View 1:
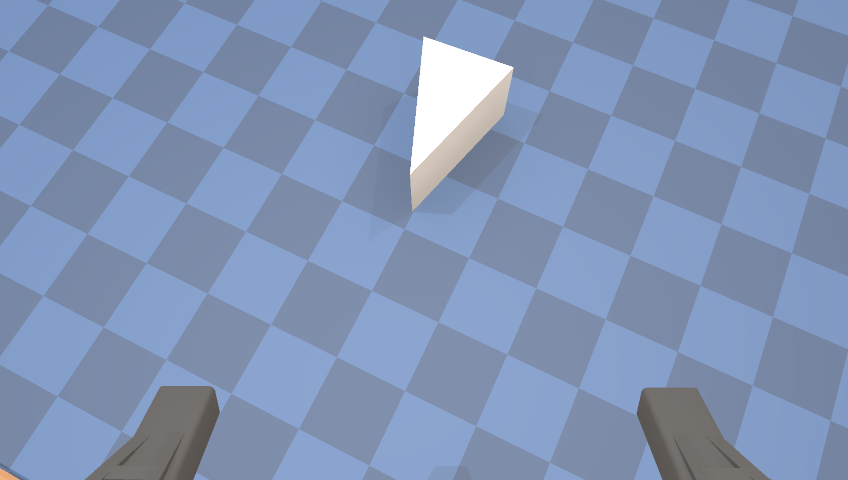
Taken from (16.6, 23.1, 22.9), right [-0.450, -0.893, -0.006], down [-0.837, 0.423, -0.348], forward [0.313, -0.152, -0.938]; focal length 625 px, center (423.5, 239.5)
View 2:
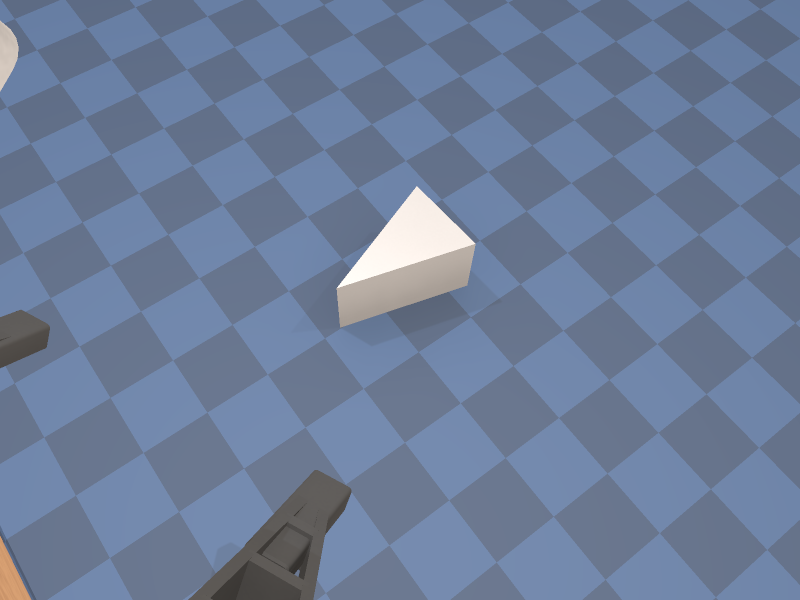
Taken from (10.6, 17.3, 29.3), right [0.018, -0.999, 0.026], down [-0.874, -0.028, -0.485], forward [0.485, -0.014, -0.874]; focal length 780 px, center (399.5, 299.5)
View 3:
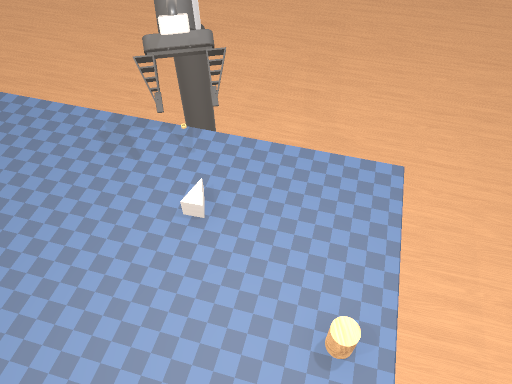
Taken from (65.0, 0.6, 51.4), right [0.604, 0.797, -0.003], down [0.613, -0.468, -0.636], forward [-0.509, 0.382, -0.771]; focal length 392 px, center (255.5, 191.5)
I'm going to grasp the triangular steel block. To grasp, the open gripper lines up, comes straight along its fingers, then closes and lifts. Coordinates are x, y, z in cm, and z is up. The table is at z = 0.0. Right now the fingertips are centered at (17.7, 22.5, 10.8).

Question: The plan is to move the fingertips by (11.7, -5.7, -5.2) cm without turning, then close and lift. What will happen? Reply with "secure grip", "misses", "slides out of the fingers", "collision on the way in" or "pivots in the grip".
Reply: misses

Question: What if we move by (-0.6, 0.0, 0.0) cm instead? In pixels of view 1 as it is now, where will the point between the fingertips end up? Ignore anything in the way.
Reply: (442, 430)

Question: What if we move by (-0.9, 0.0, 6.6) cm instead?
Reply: (478, 418)

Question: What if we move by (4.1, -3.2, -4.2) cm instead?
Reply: (465, 229)

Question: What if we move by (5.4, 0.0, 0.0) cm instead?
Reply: (315, 171)

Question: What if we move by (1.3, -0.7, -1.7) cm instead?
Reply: (430, 341)

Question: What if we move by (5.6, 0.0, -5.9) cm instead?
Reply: (344, 251)
